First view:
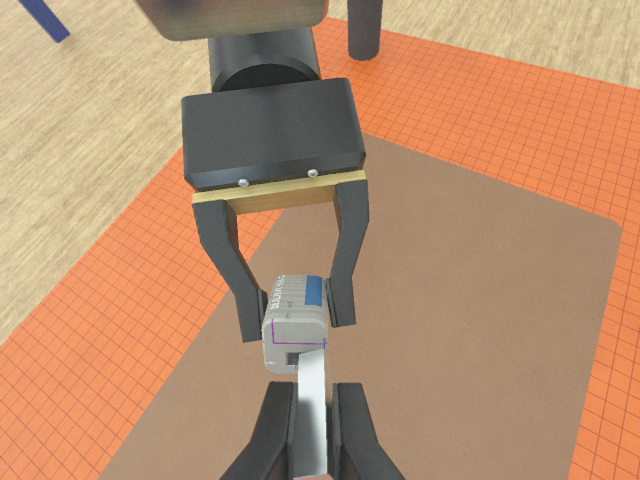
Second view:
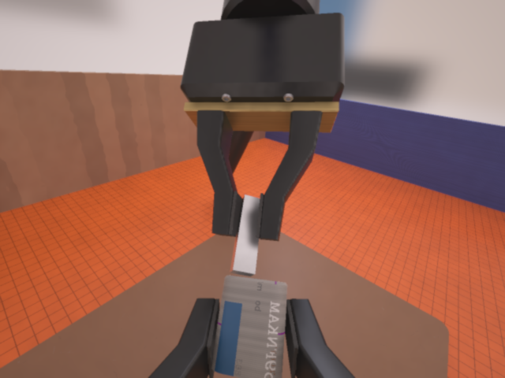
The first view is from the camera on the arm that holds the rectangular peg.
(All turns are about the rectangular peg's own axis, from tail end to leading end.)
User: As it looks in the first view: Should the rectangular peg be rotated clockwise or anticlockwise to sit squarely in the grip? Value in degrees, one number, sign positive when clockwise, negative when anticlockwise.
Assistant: 23.1
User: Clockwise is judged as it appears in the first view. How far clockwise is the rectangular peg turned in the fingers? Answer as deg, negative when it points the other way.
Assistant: -23.1
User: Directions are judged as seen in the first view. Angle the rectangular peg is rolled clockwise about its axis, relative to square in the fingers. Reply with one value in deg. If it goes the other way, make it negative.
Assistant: -23.1
